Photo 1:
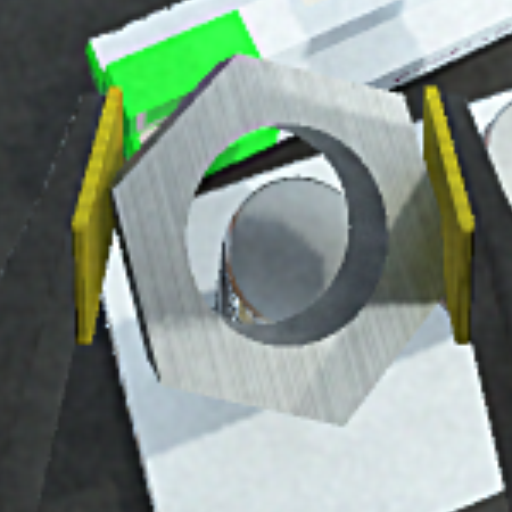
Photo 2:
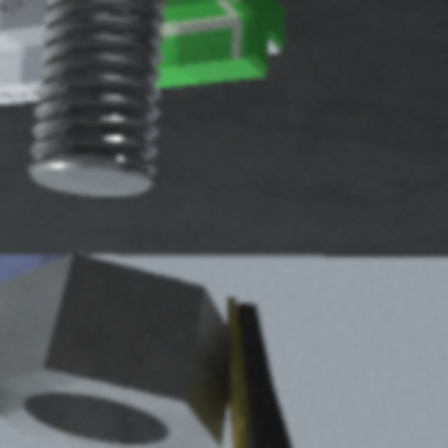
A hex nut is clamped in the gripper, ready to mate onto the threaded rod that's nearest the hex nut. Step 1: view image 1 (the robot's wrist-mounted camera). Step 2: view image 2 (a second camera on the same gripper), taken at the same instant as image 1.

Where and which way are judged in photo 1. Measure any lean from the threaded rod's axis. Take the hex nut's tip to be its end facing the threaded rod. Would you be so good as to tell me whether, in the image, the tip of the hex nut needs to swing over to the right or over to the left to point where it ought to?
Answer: It needs to swing 6° over to the right.

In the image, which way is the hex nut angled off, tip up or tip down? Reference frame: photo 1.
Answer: Tip up

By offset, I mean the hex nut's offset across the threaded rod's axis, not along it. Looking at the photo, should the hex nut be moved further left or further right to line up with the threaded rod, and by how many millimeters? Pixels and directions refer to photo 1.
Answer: Further right, 5.1 mm

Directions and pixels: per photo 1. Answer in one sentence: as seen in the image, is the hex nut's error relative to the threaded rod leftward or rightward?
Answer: Its error is leftward.

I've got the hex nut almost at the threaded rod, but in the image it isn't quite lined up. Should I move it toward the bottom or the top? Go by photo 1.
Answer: top
